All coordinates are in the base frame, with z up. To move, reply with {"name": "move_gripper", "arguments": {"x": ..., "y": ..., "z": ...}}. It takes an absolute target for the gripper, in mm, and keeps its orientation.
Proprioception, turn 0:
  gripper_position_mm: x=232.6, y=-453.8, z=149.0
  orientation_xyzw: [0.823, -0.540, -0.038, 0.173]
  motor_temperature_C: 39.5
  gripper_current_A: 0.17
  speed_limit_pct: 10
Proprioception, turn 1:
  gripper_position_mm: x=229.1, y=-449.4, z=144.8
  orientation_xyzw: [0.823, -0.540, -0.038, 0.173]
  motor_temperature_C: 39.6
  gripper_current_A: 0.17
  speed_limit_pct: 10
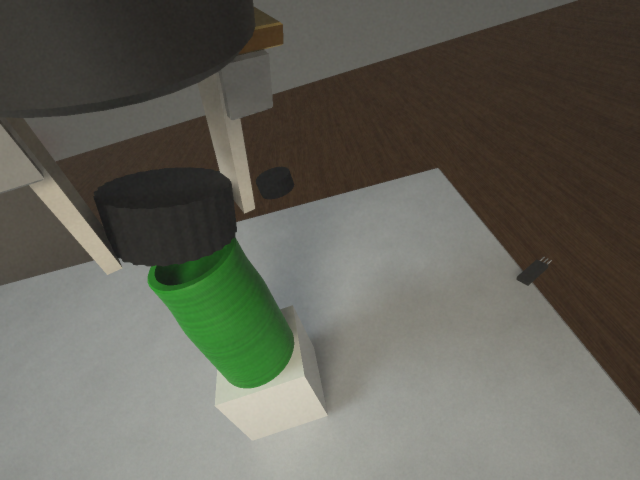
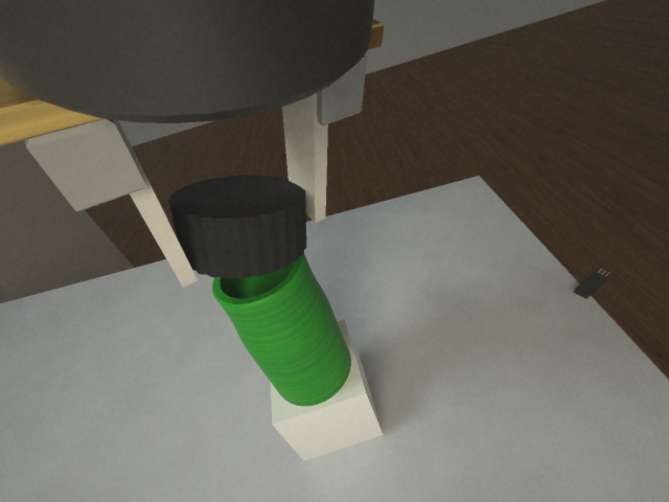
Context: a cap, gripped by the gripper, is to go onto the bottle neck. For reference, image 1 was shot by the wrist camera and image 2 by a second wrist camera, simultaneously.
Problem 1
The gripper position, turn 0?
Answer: x=232.6, y=-453.8, z=149.0
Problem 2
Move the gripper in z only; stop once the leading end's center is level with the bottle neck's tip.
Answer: {"name": "move_gripper", "arguments": {"x": 229.1, "y": -449.4, "z": 132.9}}
